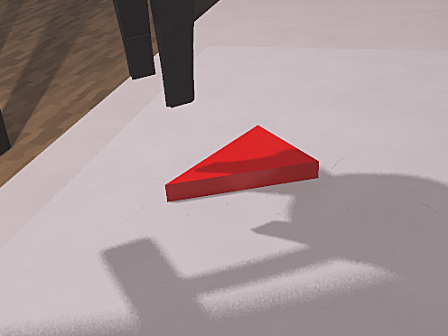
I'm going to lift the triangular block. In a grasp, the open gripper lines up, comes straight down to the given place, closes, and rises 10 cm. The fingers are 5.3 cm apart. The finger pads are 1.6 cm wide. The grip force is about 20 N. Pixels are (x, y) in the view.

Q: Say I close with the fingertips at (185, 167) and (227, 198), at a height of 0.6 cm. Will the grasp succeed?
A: Yes
